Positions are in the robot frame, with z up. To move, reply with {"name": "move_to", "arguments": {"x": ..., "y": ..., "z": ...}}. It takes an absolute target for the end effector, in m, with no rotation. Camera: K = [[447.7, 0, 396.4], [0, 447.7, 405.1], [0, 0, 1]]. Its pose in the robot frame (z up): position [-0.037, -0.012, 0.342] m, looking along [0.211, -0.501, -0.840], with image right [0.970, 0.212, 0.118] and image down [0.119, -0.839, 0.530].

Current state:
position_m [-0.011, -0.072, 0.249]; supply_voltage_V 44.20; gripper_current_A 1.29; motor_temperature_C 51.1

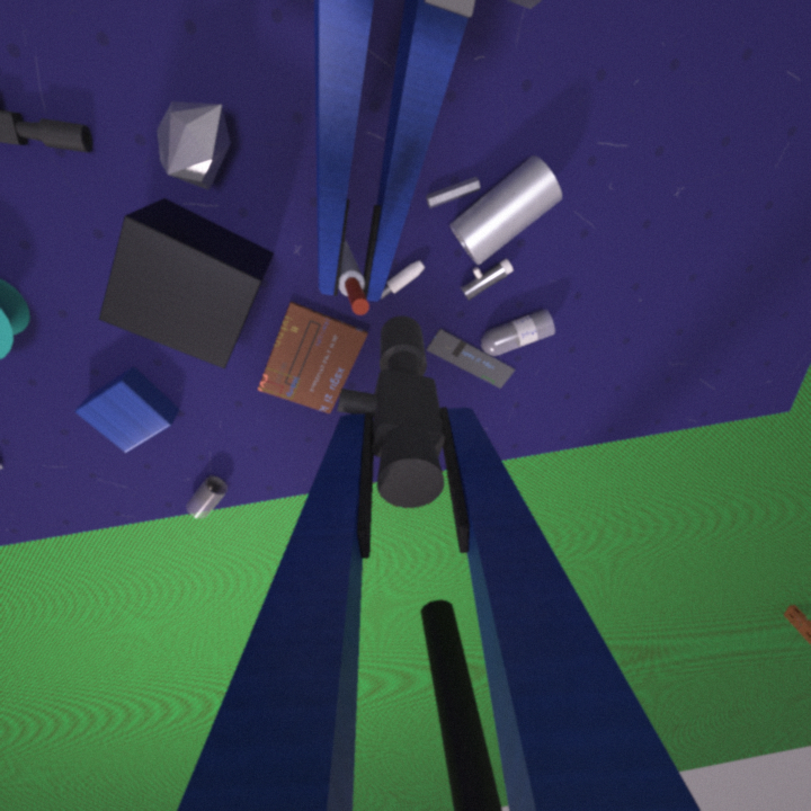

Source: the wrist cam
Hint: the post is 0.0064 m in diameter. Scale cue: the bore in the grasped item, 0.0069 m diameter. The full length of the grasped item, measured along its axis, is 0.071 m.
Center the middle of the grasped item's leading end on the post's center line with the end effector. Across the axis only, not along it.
{"name": "move_to", "arguments": {"x": -0.021, "y": -0.073, "z": 0.250}}
